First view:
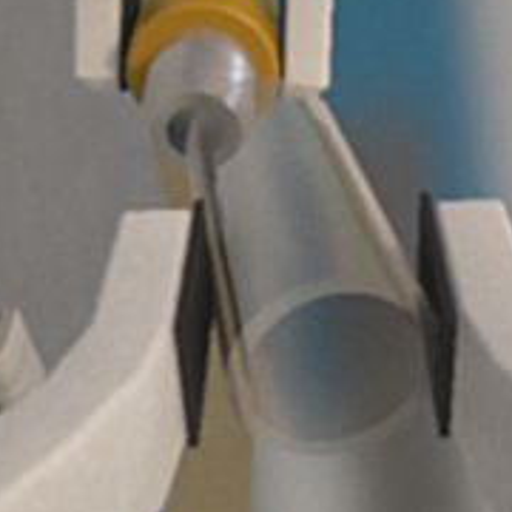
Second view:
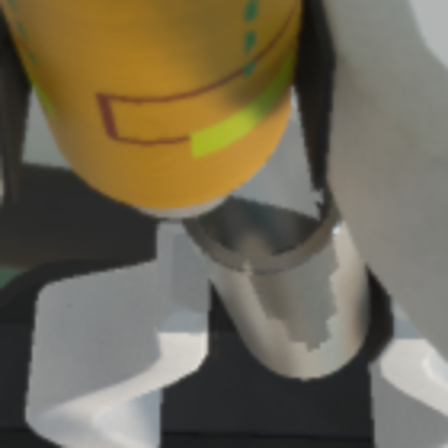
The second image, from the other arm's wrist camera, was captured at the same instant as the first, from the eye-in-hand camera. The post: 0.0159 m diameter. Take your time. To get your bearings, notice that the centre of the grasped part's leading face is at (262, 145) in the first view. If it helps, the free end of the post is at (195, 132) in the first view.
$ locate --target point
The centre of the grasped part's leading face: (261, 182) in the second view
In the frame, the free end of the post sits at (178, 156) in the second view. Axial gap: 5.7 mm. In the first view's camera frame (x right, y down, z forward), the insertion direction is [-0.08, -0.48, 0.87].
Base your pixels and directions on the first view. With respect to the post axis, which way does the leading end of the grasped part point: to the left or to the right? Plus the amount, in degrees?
left, 8°
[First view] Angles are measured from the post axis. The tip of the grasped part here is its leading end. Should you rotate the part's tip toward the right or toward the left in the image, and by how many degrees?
Toward the right, 8°
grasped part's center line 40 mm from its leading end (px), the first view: (324, 332)
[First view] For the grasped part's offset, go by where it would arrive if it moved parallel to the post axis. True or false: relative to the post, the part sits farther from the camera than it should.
False
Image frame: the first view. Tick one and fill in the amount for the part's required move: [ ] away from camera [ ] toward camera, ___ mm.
Away from camera, 2 mm
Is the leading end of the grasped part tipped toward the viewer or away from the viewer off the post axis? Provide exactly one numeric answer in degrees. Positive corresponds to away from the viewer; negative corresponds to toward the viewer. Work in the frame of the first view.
4
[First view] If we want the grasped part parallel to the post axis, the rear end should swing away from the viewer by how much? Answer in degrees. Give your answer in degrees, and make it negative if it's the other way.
4
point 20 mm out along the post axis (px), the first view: (185, 214)
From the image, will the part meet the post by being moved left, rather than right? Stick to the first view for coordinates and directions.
Yes
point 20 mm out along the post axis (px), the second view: (186, 214)
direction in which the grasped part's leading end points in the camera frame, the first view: [-0.22, -0.42, 0.88]
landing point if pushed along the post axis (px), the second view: (262, 164)
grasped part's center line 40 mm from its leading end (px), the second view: (298, 291)
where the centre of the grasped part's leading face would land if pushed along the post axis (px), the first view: (262, 125)
